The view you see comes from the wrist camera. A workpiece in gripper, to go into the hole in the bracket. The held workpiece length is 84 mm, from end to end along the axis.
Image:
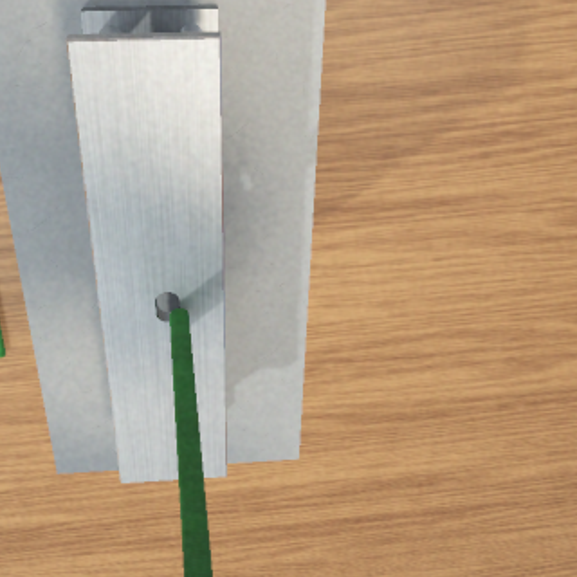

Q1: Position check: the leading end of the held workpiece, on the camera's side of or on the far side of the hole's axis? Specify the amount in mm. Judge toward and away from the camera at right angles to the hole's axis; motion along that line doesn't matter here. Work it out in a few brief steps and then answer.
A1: Tip at (179, 319), hole at (168, 307)
Gap along the axis ≈ 0.4 mm
Pushed straight in, it lands at (179, 318)
Its miss has a component of 10.6 px away from the camera
Scale that way ≈ 3.51 px/mm
Offset = 10.6 / 3.51 = 3.0 mm
Answer: Far side, 3.0 mm
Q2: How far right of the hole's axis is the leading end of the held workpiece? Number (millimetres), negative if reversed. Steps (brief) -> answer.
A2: Tip at (179, 319), hole at (168, 307)
Gap along the axis ≈ 0.4 mm
Pushed straight in, it lands at (179, 318)
Its miss has a component of 11.7 px right
Scale that way ≈ 4.56 px/mm
Offset = 11.7 / 4.56 = 2.6 mm
Answer: 2.6
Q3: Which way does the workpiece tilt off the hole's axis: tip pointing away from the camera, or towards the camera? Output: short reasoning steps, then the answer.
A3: Tip at (179, 319)
50 mm back along its center line: (196, 554)
If it were straight, that would be at (173, 548)
The difference has a component of 7.9 px away from the camera
At about 3.99 px/mm, that's 7.9 / 3.99 = 2.0 mm
Its rear end leans asin(2.0 / 50) = 2° that way, so its tip points towards the camera
Answer: Towards
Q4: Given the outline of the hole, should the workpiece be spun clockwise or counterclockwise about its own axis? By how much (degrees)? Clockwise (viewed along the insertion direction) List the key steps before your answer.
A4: Across its tip, its midline runs from (169, 320) to (189, 318)
Matched to the hole, that would run from (169, 320) to (189, 318)
So it's rolled about 0°
Answer: 0 degrees
